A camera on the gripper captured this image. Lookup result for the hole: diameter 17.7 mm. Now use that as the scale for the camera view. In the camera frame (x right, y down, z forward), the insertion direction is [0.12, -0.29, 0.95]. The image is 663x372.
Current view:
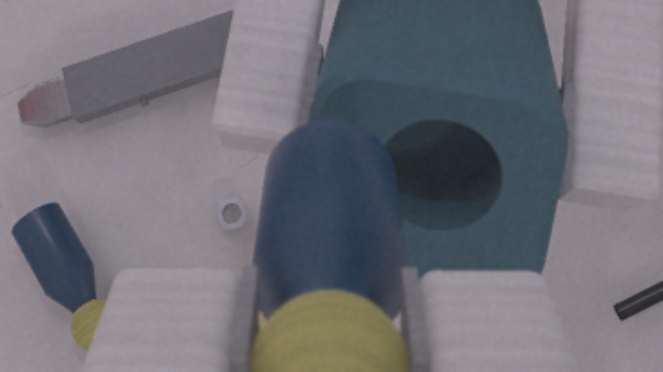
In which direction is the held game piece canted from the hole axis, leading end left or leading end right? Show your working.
Leading end at [330, 179]
30 mm back along its center line: [329, 314]
If it were straight, that would be at [298, 334]
The difference has a component of 29.6 px right
At about 9.78 px/mm, that's 29.6 / 9.78 = 3.0 mm
Its rear end leans asin(3.0 / 30) = 6° that way, so its leading end points left
Answer: left
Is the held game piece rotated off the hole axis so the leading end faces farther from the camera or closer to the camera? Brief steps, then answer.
Leading end at [330, 179]
30 mm back along its center line: [329, 314]
If it were straight, that would be at [298, 334]
The difference has a component of 22.2 px closer to the camera
At about 8.18 px/mm, that's 22.2 / 8.18 = 2.7 mm
Its rear end leans asin(2.7 / 30) = 5° that way, so its leading end points farther from the camera
Answer: farther
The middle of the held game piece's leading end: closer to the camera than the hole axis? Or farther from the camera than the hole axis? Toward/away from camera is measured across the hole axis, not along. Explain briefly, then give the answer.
Leading end at [330, 179], hole at [438, 176]
Gap along the axis ≈ 12.0 mm
Pushed straight in, it lands at [339, 134]
Its miss has a component of 28.5 px closer to the camera
Scale that way ≈ 6.3 px/mm
Offset = 28.5 / 6.3 = 4.5 mm
Answer: closer
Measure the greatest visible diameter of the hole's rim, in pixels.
127
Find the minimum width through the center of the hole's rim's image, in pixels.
110
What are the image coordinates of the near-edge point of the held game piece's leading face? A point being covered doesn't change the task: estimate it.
[335, 121]
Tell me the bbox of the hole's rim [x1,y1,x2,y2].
[376, 119, 502, 230]
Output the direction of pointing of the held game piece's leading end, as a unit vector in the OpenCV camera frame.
[0.02, -0.21, 0.98]
